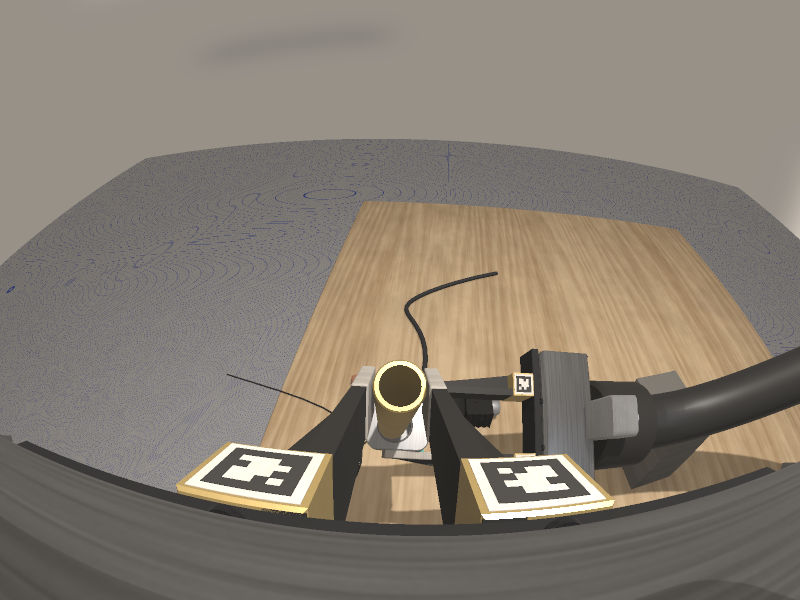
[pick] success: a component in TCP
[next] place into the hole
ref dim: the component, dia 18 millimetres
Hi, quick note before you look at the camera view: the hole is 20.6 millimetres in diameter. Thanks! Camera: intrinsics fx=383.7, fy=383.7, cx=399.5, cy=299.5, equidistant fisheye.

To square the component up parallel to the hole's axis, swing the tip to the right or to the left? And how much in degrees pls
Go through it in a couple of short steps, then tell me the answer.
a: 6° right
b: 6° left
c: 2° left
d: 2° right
Tip at (392, 425)
50 mm back along its center line: (394, 415)
If it were straight, that would be at (391, 413)
The difference has a component of 3.0 px to the right
At about 1.93 px/mm, that's 3.0 / 1.93 = 1.6 mm
Its tail end leans asin(1.6 / 50) = 2° that way, so its tip points to the left
Answer: d

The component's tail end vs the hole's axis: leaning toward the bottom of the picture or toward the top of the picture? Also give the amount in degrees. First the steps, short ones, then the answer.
Tip at (392, 425)
50 mm back along its center line: (394, 415)
If it were straight, that would be at (391, 413)
The difference has a component of 2.0 px toward the bottom of the picture
At about 1.88 px/mm, that's 2.0 / 1.88 = 1.1 mm
Its tail end leans asin(1.1 / 50) = 1° that way, so its tip points toward the top of the picture
Answer: Down, 1°

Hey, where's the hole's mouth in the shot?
(394, 425)

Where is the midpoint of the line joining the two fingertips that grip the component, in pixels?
(398, 390)

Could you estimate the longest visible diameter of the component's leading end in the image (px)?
28 px

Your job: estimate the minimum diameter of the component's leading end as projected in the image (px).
27 px

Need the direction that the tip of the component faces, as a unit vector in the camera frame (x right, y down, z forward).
[-0.04, 0.41, 0.91]

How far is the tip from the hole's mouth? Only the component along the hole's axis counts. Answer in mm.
Hard to tell when looking along the axis: roughly 0 to 12 mm. A look from the side would settle it.

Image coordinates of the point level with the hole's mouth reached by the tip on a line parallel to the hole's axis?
(392, 425)

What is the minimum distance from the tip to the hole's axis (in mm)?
1.9 mm
